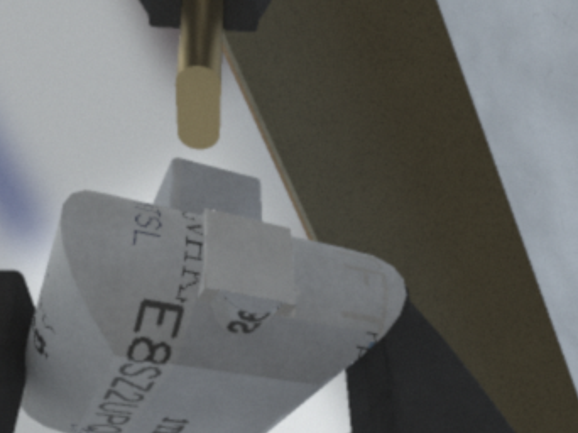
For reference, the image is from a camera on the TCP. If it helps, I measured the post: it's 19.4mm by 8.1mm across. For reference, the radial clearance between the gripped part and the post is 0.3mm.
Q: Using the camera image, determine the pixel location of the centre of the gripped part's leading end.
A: (192, 217)

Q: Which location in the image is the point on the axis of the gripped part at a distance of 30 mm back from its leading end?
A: (187, 398)

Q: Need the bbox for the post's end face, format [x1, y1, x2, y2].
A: [175, 66, 221, 149]

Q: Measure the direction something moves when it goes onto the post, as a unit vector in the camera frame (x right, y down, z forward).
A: [-0.02, -0.82, 0.57]

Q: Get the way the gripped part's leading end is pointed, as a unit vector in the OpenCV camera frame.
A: [-0.03, -0.85, 0.53]

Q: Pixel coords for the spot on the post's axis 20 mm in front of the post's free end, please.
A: (194, 190)

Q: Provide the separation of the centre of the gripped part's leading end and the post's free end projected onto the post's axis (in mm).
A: 29 mm

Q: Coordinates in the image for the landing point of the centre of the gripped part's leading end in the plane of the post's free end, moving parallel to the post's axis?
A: (198, 96)

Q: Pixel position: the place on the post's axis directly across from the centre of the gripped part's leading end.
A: (191, 231)

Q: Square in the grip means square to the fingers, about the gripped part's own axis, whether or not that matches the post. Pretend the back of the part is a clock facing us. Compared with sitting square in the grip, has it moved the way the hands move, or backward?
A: It has moved the way the hands move, 19°.

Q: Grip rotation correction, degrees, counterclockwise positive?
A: +19°

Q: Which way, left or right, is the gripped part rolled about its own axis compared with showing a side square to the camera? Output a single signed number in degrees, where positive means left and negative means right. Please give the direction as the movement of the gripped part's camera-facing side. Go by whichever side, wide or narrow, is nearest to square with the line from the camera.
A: -17

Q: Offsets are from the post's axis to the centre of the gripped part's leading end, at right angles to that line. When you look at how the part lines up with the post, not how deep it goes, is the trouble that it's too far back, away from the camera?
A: No

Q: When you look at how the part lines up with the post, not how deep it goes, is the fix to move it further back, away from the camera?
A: Yes

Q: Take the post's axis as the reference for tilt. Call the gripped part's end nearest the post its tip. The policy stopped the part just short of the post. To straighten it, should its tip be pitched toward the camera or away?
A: Its tip should be pitched away from the camera.

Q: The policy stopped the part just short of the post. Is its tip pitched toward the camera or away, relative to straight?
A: Its tip is pitched toward the camera.

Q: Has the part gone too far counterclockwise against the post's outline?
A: No

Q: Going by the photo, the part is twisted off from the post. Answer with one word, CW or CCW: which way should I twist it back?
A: CCW
